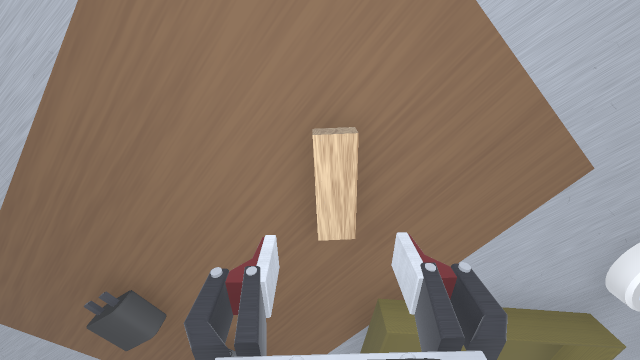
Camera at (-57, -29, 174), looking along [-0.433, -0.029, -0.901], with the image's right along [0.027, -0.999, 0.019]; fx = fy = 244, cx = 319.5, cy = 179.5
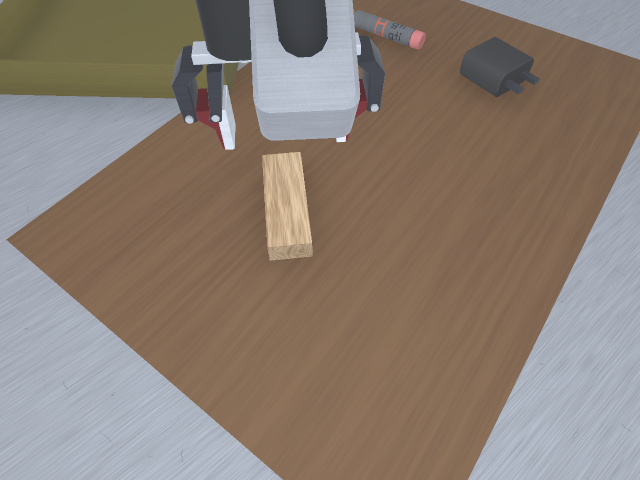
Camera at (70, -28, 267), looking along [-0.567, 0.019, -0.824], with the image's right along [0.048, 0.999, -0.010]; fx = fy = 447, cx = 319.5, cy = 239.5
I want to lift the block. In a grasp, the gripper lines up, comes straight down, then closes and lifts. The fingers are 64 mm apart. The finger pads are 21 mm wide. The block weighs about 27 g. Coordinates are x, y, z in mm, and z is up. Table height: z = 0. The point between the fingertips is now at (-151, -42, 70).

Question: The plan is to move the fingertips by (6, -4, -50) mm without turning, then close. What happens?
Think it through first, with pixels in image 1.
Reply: Open fingertips: (292, 197) and (380, 195)
Their height above the table: 20 mm
Way in: clear.
Between the pads: nothing. They close 3 mm short of it.
Answer: The fingers miss it, and close on air.
